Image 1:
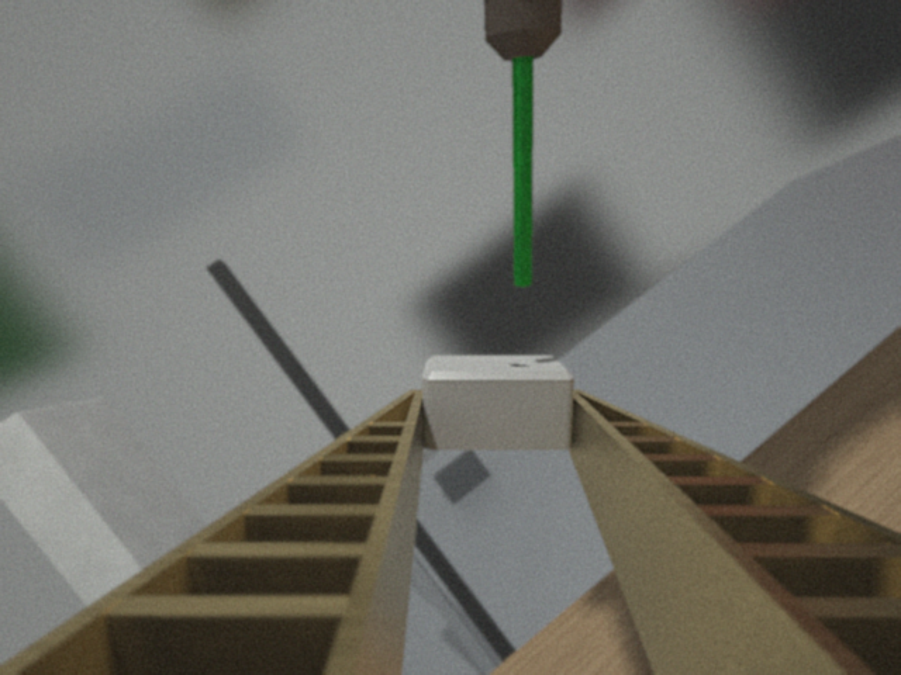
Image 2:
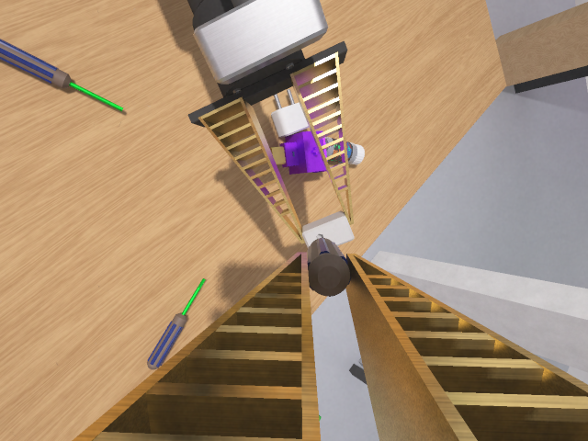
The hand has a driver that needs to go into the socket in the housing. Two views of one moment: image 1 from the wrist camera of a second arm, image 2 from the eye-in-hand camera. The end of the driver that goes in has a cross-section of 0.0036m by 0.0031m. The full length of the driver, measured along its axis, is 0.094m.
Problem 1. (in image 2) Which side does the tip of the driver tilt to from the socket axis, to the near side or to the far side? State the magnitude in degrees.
13 degrees to the far side

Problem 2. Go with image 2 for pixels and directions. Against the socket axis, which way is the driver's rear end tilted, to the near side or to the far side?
near side

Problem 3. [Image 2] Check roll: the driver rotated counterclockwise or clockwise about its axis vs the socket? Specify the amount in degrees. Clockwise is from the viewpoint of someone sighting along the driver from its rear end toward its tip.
Hard to tell from this view: probably between 24 degrees clockwise and 19 degrees counterclockwise. A closer look or another angle would help.

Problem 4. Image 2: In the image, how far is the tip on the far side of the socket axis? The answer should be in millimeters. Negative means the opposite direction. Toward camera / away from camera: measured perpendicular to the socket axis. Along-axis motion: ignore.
-3.1

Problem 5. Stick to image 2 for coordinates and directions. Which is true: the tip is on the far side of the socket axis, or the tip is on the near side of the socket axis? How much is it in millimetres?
3.1 mm to the near side
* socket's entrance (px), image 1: (520, 364)
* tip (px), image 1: (523, 284)
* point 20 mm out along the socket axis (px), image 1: (522, 268)
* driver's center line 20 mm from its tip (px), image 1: (522, 178)
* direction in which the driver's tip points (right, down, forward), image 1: [0.06, 0.93, 0.37]
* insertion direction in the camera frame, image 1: [0.00, 0.99, 0.17]
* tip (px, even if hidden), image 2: (320, 241)
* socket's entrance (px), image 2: (320, 237)
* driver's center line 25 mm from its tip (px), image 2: (321, 246)
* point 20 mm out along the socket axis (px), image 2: (322, 248)
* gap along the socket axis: 16.9 mm
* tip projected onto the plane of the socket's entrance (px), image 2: (318, 233)
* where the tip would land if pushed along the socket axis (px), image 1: (521, 367)
